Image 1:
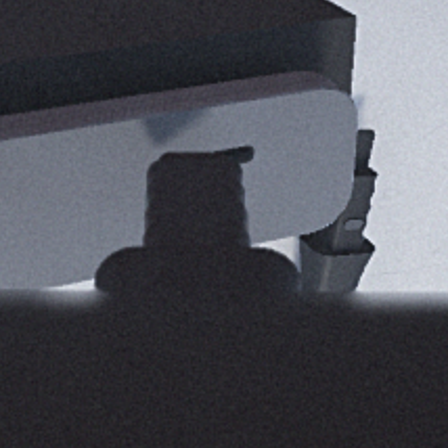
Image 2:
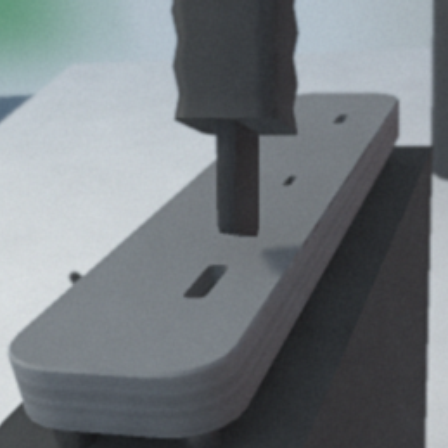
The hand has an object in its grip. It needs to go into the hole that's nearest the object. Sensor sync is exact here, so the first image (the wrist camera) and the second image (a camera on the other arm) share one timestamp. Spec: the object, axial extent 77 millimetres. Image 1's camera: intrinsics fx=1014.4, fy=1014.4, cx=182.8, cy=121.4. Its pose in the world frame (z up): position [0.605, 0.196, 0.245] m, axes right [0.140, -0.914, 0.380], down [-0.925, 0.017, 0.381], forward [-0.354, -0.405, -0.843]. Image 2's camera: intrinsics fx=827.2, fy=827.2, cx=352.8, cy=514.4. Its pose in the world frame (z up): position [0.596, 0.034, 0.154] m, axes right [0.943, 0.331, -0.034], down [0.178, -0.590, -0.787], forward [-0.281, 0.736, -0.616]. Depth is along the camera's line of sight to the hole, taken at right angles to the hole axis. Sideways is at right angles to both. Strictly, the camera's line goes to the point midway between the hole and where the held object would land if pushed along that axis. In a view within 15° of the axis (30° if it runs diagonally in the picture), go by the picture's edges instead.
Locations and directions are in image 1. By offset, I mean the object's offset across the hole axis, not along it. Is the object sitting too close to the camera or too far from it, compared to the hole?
Too close
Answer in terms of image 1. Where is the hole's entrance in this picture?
(222,158)
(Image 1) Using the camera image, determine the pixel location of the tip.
(193,159)
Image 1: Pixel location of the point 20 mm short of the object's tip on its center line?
(195,226)
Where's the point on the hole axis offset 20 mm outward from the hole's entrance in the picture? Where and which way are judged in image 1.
(280,215)
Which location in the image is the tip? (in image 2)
(239,235)
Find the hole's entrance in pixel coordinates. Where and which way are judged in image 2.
(206,280)
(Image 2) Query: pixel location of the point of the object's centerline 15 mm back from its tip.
(237,111)
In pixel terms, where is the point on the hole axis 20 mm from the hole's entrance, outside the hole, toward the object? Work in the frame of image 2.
(181,113)
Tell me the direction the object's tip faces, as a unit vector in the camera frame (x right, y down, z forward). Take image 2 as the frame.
[-0.03, 0.96, 0.27]
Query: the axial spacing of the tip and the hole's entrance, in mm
3.7 mm
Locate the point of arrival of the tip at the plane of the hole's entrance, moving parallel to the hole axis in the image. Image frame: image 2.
(242,262)
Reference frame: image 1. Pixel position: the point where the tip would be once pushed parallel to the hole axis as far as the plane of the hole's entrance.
(184,149)
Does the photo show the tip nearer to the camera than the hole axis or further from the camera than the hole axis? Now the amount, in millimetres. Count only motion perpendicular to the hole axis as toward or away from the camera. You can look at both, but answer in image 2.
further, 5.2 mm
